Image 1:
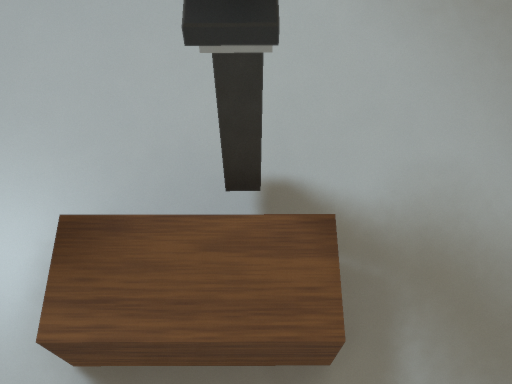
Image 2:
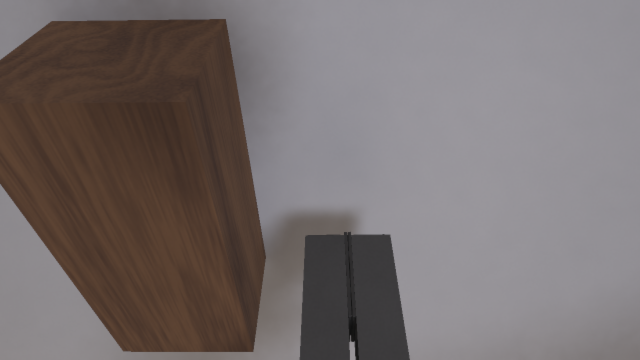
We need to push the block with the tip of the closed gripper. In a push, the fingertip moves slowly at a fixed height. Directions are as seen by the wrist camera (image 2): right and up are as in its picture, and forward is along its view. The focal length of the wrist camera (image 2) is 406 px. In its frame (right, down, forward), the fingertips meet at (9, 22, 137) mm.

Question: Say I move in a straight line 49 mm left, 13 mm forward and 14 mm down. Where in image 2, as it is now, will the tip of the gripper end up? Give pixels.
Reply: (213, 277)

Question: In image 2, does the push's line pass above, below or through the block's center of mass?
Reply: Below it

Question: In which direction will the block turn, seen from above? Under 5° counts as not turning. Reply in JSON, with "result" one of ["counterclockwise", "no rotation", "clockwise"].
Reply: {"result": "clockwise"}

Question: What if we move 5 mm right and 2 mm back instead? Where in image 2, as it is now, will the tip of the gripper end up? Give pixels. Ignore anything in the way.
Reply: (362, 246)
